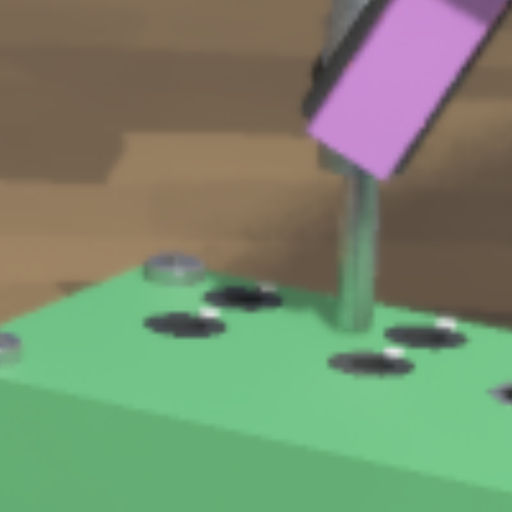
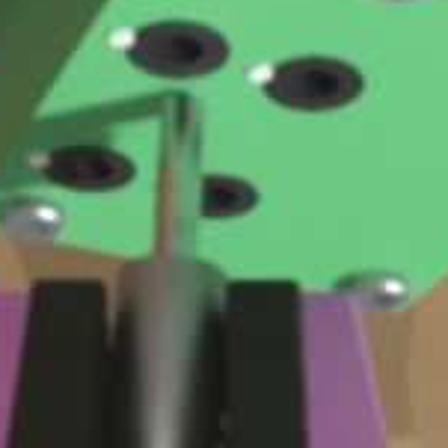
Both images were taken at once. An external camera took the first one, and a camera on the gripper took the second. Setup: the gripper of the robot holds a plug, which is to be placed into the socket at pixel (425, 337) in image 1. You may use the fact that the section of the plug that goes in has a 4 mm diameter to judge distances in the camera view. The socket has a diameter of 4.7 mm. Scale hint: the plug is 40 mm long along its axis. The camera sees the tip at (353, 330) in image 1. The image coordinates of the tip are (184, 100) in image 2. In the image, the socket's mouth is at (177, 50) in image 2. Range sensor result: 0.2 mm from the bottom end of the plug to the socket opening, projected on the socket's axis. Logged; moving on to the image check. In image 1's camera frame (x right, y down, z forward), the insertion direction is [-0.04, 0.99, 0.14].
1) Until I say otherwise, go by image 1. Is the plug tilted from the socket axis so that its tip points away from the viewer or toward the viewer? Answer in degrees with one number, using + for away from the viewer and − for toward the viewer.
-2
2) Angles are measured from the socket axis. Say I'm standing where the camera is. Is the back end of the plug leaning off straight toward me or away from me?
Away
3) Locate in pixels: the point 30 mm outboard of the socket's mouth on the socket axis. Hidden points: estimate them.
(440, 65)
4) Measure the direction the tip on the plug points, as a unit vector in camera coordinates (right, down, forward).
[-0.05, 0.99, 0.11]
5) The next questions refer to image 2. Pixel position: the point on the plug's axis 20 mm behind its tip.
(171, 300)
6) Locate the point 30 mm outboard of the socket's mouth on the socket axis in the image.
(169, 369)
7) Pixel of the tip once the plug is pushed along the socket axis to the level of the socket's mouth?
(184, 98)
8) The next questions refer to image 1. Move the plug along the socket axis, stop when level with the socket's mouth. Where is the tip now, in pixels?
(353, 332)
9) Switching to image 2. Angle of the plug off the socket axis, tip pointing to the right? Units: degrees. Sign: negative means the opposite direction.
+2
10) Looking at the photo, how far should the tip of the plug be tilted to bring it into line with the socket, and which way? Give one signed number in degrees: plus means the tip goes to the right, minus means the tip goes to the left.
-2°
